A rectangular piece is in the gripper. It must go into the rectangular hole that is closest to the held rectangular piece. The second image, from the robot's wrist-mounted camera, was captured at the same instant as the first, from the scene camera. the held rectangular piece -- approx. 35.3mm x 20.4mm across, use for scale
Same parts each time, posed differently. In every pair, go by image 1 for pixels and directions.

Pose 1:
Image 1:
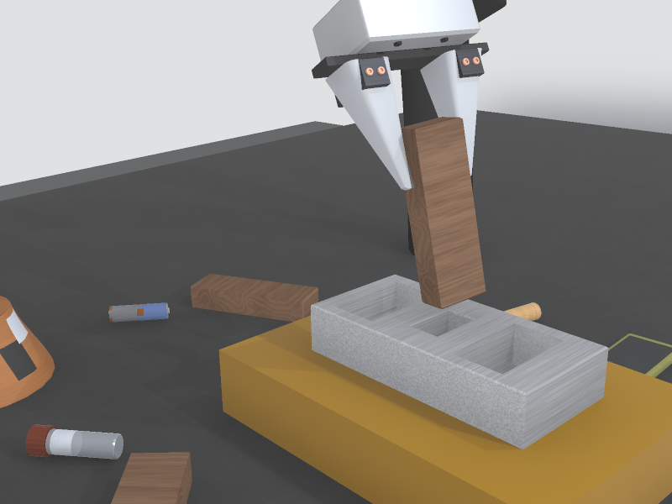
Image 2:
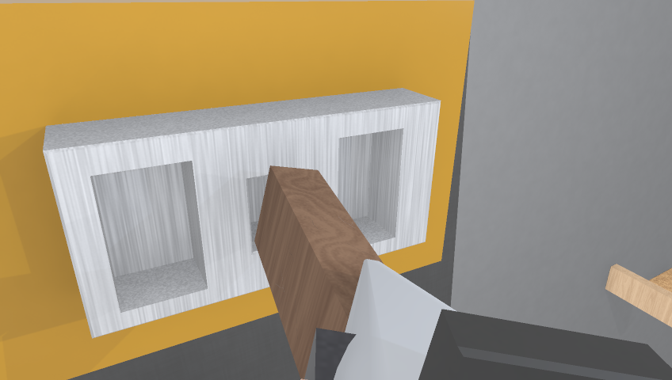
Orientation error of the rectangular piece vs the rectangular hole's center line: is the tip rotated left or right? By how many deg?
right, 9°
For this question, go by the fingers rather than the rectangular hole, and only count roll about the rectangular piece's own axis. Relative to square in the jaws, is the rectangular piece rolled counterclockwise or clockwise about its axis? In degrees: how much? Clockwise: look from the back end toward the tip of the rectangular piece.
0°
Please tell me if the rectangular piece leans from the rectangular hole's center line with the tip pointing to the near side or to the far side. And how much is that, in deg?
near side, 2°
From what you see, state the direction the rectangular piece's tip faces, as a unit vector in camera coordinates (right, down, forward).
[0.17, 0.95, 0.27]

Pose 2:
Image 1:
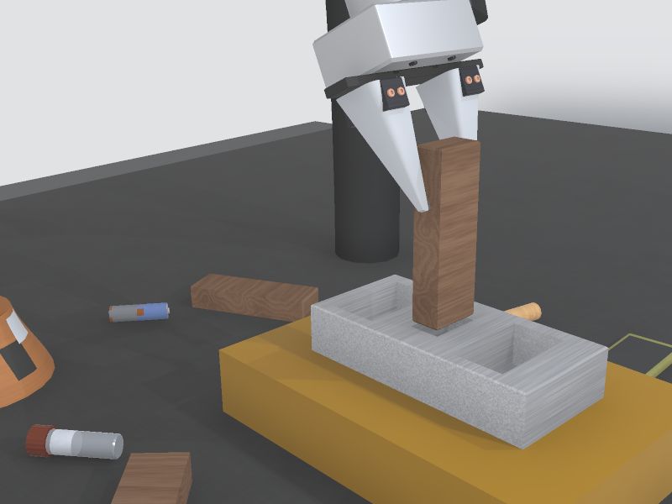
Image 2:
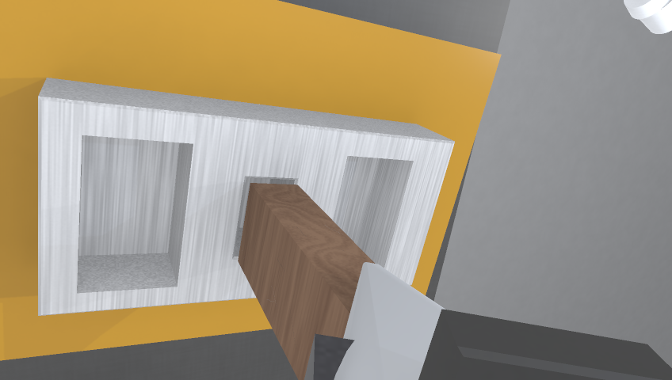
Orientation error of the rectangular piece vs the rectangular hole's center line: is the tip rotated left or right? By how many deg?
0°
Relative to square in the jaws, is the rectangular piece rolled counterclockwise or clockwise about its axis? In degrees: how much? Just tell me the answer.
0°
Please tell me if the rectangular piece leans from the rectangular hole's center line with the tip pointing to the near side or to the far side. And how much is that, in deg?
0°
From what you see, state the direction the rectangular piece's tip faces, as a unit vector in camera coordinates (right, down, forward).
[0.02, 0.94, 0.33]

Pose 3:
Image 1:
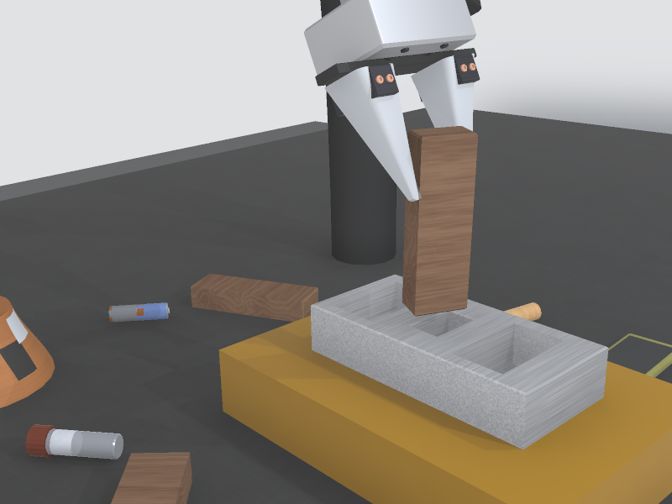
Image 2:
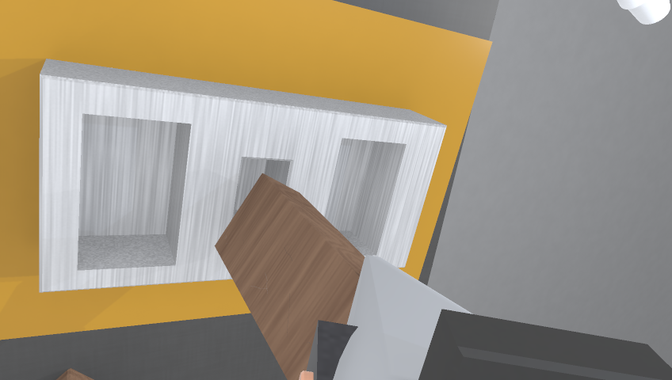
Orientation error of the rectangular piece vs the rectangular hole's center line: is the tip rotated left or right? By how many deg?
left, 1°
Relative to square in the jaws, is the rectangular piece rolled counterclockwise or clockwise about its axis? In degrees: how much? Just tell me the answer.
clockwise, 25°
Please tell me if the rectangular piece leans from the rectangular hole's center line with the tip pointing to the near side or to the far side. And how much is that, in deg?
far side, 3°
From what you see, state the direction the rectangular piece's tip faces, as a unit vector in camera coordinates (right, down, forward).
[0.00, 0.93, 0.37]
